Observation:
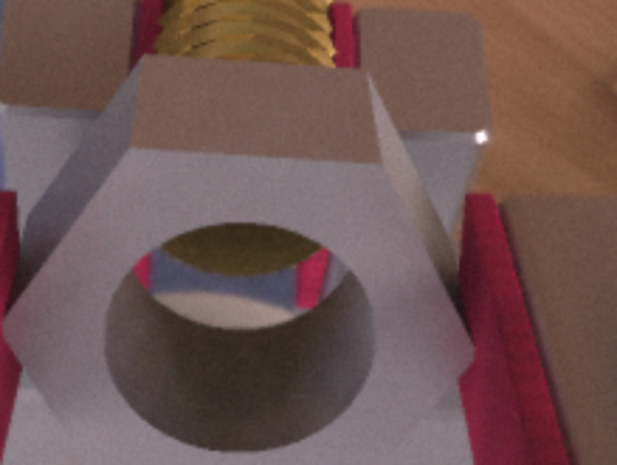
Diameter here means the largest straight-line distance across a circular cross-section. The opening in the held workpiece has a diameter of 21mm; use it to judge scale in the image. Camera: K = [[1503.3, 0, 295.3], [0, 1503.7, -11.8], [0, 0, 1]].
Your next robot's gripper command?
Swing the held workpiece's tail end 11° away from the camera, pivoting on its leading end. Then guide it straight on.
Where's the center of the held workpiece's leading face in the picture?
[241, 227]
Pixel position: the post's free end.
[241, 201]
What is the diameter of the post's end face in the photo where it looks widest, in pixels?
203 px
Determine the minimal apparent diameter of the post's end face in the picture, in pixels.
155 px
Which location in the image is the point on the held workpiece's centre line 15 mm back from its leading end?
[240, 326]
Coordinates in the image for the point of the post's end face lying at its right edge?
[343, 202]
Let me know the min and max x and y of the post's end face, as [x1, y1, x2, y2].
[140, 120, 343, 276]
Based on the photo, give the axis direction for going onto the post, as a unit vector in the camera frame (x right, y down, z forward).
[-0.02, -0.54, 0.84]
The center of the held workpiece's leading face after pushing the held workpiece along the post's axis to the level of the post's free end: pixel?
[241, 201]
